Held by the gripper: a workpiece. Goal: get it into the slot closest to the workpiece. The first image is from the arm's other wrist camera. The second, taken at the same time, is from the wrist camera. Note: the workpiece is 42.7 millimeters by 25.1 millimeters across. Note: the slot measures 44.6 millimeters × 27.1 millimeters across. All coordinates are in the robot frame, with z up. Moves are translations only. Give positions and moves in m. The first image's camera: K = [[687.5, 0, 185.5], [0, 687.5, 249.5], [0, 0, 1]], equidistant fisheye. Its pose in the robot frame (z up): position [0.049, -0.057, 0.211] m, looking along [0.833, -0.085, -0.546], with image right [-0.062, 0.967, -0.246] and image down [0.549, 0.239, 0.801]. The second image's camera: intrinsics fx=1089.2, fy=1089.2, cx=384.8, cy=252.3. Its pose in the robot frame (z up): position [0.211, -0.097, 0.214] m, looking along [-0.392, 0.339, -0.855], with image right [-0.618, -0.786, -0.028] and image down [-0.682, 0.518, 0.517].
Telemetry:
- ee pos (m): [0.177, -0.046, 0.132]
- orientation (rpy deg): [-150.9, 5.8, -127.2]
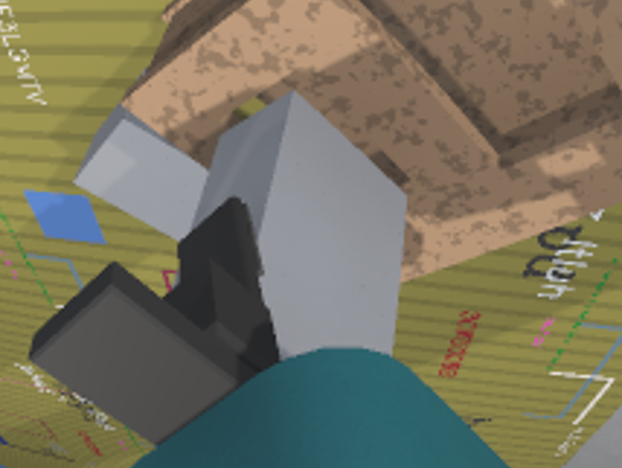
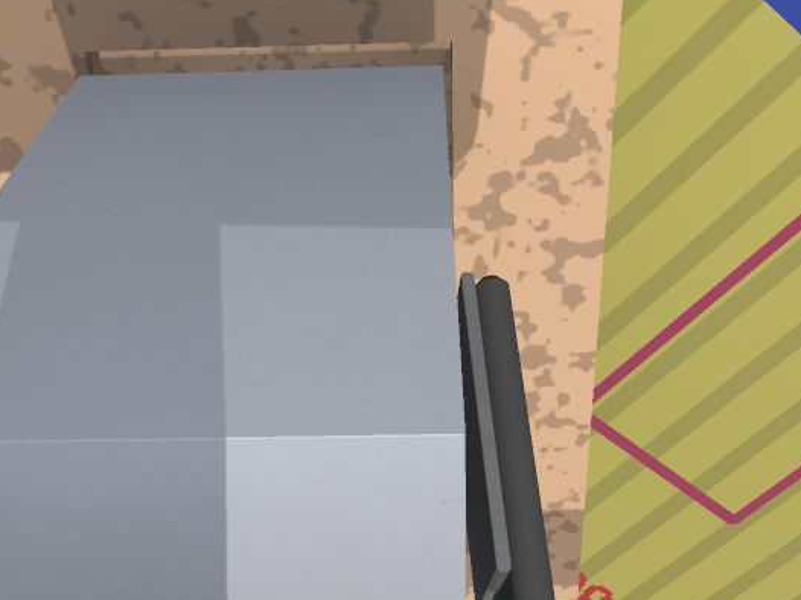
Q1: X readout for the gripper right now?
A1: 0.177
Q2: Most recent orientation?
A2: [-150.9, 5.8, -127.2]
